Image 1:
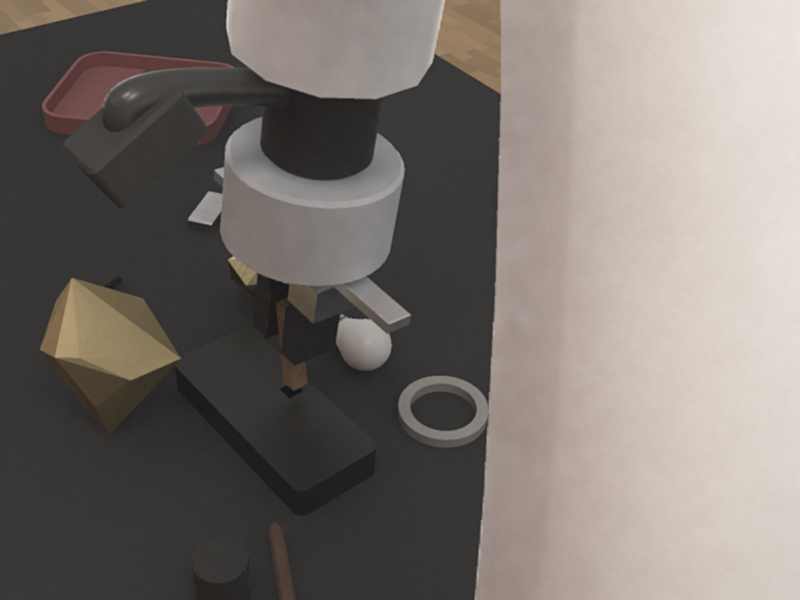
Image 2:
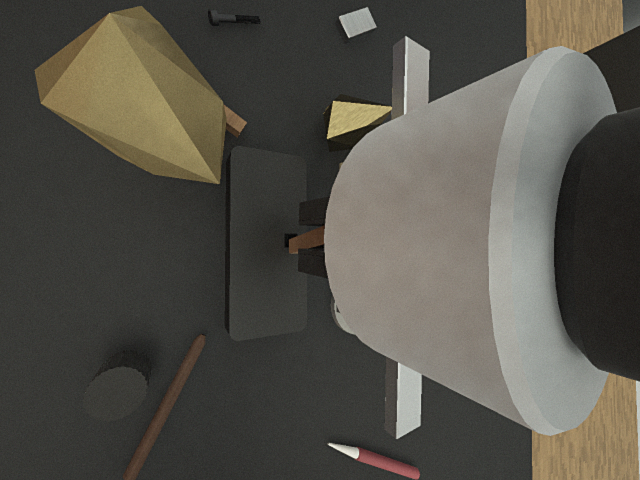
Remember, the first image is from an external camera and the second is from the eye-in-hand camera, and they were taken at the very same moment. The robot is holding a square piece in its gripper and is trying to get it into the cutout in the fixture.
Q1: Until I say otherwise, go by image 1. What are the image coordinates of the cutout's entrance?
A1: (291, 390)
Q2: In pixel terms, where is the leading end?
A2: (295, 383)
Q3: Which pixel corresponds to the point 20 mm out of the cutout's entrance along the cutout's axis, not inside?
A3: (290, 359)
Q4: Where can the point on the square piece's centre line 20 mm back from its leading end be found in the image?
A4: (292, 349)
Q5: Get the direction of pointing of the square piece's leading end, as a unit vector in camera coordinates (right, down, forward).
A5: [0.02, 0.83, 0.56]
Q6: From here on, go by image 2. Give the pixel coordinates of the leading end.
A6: (295, 246)
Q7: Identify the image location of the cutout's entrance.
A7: (290, 240)
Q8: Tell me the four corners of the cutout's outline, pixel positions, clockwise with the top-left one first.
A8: (284, 233), (297, 233), (297, 247), (284, 247)
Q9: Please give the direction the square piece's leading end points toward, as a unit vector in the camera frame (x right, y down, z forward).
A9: [-0.47, 0.15, 0.87]
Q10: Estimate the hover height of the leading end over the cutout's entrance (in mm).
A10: 7.7
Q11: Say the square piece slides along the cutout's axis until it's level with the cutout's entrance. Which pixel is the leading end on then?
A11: (290, 246)
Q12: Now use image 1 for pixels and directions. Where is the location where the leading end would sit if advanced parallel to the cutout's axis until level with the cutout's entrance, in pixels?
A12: (295, 394)
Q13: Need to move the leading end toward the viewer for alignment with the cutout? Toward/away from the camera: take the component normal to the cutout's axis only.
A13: No
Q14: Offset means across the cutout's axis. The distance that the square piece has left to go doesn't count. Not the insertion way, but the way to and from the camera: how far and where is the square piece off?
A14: 3.3 mm too close to the camera
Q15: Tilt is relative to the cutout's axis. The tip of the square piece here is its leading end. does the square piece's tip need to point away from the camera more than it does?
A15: yes
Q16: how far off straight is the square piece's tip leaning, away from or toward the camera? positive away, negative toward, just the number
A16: -5°
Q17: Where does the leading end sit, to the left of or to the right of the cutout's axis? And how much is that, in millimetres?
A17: 2.0 mm right
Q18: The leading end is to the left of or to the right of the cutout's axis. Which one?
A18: Right
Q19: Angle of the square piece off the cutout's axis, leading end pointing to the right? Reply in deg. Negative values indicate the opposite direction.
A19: 3
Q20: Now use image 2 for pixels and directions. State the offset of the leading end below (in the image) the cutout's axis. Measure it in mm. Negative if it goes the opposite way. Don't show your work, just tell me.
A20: 3.9
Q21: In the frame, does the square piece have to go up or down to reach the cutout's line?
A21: It has to go up in the frame.
